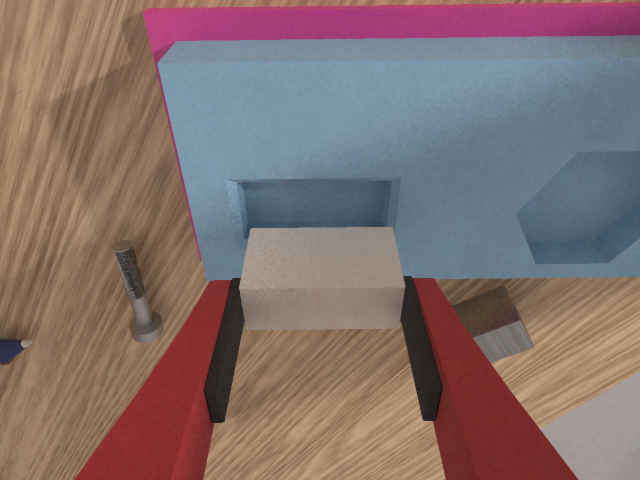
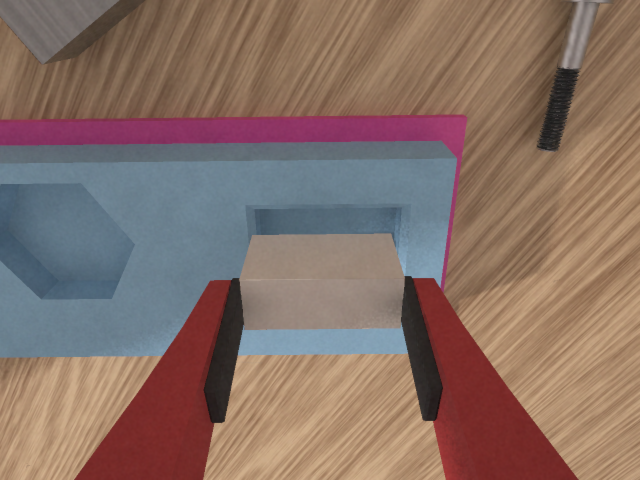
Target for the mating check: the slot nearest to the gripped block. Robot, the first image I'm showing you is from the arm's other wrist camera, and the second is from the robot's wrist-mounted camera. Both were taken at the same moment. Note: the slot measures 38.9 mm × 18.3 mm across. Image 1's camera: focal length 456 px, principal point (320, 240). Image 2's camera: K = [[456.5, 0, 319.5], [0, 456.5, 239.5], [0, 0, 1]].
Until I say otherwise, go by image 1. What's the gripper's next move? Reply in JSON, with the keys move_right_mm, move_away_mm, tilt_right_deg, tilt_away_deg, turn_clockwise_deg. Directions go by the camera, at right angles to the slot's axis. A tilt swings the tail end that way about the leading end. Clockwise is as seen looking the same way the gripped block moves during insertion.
{"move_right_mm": -1.8, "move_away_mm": -1.7, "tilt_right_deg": 0, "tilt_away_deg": 0, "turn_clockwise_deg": 0}
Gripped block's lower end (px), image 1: (321, 248)
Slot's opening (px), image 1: (314, 215)
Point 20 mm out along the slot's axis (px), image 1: (313, 267)
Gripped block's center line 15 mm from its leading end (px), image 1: (322, 291)
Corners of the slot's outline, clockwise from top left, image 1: (235, 186), (392, 184), (386, 242), (243, 243)
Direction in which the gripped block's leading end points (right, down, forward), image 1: [0.00, -0.62, 0.78]
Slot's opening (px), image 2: (328, 242)
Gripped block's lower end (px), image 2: (321, 257)
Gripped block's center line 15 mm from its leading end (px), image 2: (322, 291)
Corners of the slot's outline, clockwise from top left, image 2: (253, 212), (403, 210), (398, 270), (258, 272)
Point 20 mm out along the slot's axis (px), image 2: (329, 282)
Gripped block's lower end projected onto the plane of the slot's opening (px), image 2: (321, 236)
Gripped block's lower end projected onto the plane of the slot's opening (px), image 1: (321, 221)
